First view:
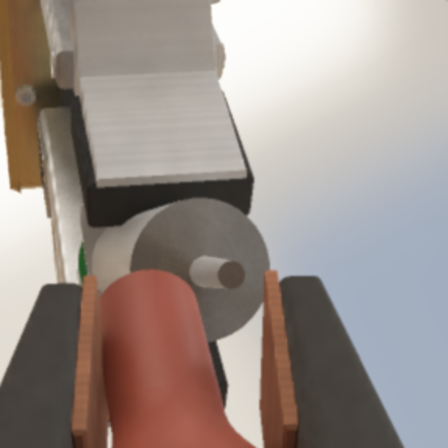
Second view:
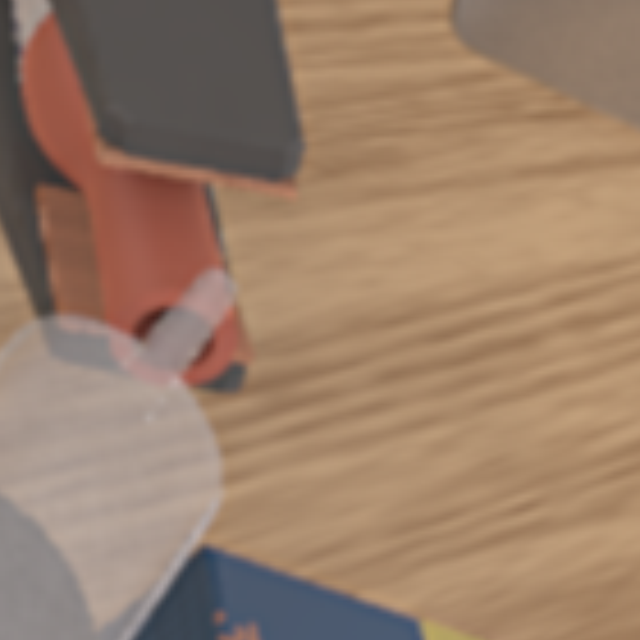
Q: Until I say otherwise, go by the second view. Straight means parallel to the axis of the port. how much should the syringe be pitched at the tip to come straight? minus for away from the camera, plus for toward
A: +12°
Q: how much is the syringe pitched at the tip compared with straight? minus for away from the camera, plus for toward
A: -12°
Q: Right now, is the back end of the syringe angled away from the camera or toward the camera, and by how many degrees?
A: Toward the camera, 12 degrees
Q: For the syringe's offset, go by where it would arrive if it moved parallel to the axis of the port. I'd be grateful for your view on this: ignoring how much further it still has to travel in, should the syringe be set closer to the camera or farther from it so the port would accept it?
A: farther
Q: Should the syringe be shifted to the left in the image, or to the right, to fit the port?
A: It should be shifted to the left.
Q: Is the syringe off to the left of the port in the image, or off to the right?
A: It's off to the right.
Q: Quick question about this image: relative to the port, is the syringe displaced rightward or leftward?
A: It's displaced rightward.
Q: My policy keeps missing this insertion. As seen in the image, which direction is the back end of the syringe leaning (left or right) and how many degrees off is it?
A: Left, 31 degrees
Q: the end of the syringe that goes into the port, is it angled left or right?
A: right
